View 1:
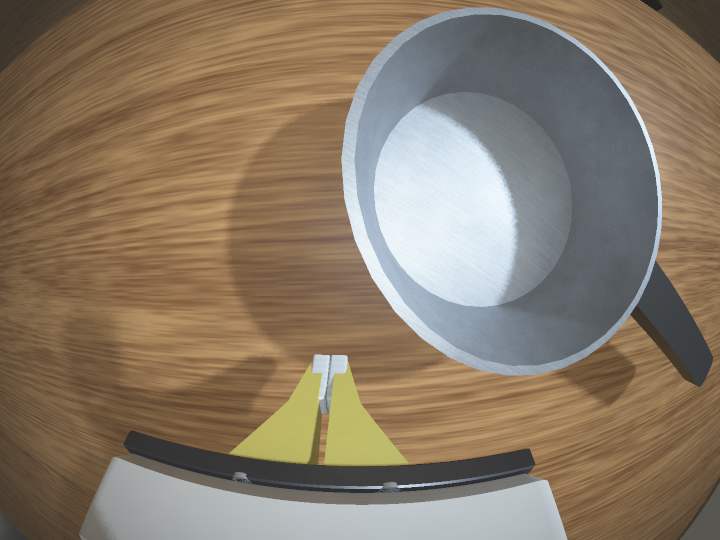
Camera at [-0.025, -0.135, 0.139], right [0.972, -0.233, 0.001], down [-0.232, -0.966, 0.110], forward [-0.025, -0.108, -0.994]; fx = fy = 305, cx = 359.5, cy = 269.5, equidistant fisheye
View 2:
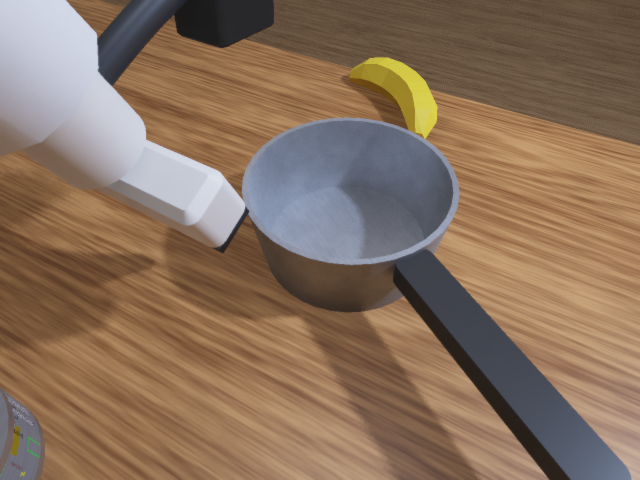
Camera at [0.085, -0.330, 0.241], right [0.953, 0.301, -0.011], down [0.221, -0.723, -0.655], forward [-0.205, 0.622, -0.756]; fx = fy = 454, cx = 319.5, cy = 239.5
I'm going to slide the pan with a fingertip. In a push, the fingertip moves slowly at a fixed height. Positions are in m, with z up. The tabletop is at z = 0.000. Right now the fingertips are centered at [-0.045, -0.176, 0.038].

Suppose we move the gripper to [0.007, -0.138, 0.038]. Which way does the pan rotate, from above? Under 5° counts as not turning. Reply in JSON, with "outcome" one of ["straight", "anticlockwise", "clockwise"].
{"outcome": "clockwise"}

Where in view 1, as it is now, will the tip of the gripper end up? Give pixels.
[450, 223]
